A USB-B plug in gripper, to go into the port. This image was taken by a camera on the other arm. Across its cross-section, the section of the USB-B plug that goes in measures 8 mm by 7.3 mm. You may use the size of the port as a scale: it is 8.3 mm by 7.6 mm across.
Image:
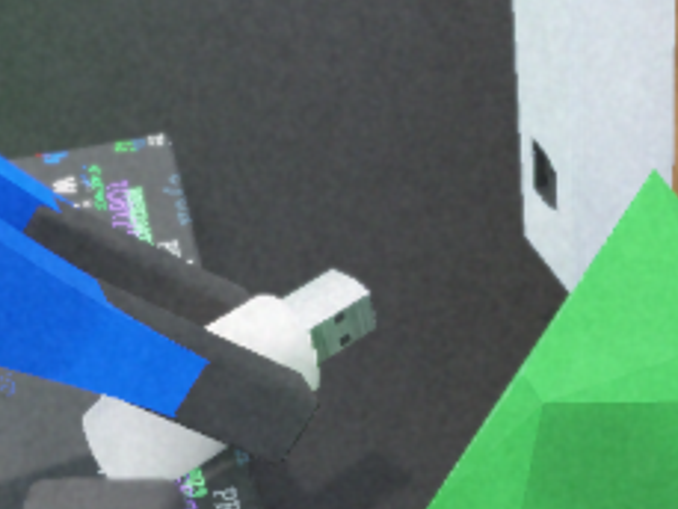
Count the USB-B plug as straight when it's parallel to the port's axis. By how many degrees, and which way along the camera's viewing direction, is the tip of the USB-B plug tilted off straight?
17° away from the camera
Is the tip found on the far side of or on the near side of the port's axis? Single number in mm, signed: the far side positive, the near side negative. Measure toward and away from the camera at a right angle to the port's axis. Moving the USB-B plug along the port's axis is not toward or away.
-5.2
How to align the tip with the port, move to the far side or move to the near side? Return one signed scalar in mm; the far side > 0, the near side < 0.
+5.2
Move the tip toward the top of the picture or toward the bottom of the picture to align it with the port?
up
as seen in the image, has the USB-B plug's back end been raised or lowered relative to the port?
it's been lowered.
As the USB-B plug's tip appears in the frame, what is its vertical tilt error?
Tip tilted up
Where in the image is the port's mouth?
(544, 177)
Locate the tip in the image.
(356, 301)
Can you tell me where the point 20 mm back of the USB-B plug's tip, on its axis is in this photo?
(242, 371)
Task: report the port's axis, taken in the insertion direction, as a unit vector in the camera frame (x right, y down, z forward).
[0.91, -0.29, 0.30]
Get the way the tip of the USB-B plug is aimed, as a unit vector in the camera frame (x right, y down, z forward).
[0.69, -0.51, 0.52]
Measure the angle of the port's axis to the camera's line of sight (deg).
71
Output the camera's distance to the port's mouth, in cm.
27.8 cm
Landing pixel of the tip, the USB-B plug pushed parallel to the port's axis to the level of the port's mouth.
(574, 240)
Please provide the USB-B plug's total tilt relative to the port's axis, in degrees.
22
